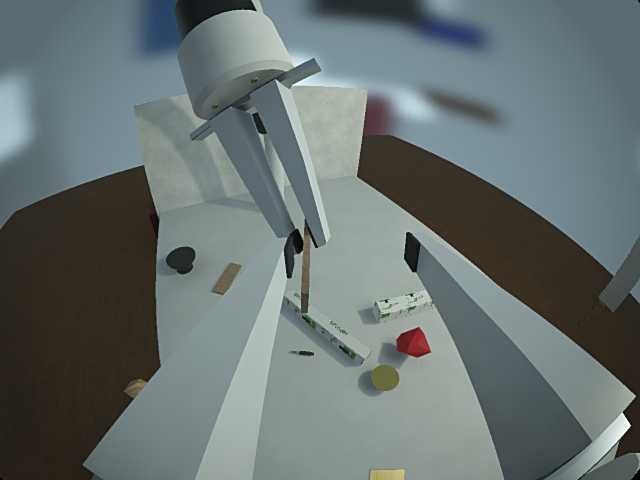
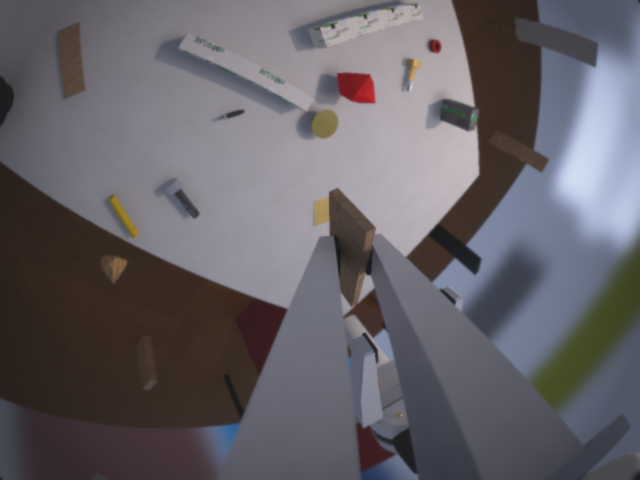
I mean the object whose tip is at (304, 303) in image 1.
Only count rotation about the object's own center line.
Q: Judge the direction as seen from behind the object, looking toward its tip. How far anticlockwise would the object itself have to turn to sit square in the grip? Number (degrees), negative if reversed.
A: -30.0
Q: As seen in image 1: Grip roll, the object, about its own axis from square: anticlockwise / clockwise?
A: clockwise
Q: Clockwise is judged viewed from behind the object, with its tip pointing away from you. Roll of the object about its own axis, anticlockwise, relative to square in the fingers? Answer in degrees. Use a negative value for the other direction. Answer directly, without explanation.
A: 30.0
